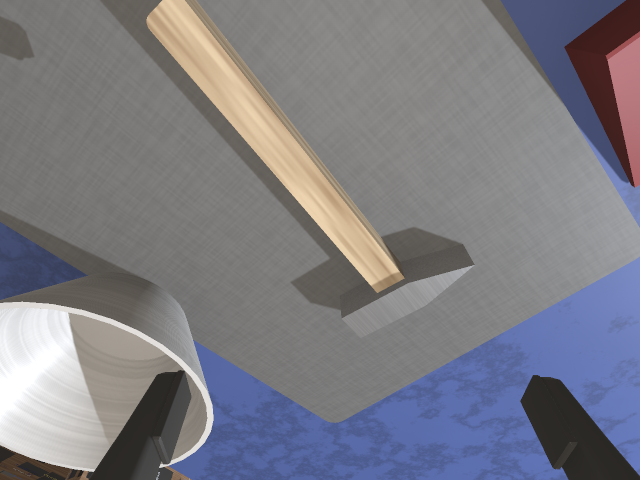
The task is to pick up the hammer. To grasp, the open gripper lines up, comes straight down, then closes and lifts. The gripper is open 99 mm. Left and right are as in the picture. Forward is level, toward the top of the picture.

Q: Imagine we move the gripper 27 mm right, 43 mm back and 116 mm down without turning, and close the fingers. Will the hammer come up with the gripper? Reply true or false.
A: true

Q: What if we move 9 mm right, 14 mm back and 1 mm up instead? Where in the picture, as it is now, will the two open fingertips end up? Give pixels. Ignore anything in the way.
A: [226, 414] and [544, 418]

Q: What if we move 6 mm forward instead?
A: [184, 369] and [531, 374]
